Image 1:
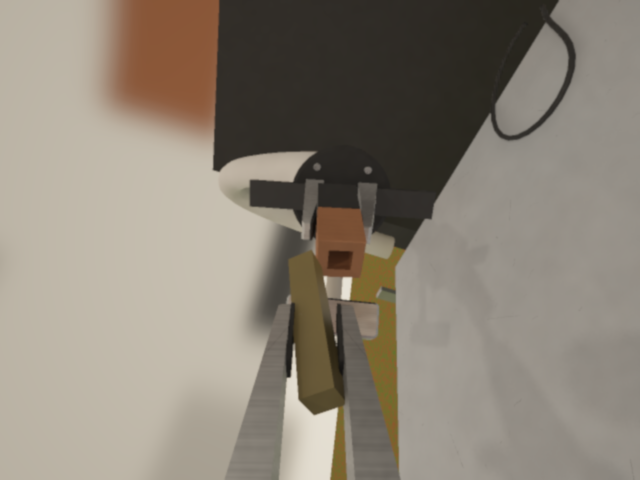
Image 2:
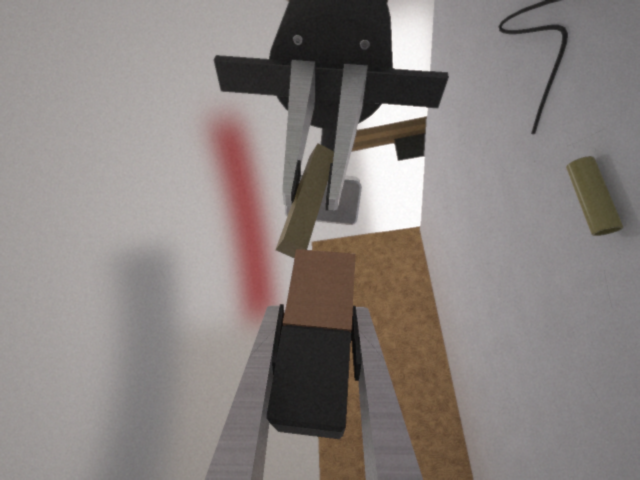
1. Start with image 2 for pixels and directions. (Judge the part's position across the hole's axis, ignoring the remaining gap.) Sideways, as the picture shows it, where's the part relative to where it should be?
Too far left
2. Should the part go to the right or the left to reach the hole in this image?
The right
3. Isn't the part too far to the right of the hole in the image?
No
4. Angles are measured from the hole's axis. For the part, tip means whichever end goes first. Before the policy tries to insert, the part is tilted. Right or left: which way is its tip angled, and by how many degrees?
Left, 7 degrees
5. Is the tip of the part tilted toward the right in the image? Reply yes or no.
no
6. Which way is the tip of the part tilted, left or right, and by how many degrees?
Left, 7 degrees
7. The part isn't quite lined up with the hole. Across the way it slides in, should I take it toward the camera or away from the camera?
toward
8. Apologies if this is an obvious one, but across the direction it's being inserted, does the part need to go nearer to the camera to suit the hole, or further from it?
nearer
